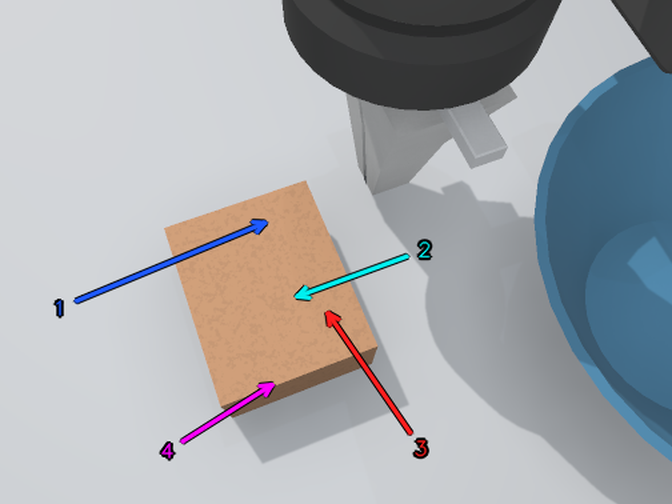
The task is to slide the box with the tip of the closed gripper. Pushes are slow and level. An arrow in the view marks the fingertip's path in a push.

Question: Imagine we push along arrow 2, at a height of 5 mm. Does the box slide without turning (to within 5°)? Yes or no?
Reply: Yes
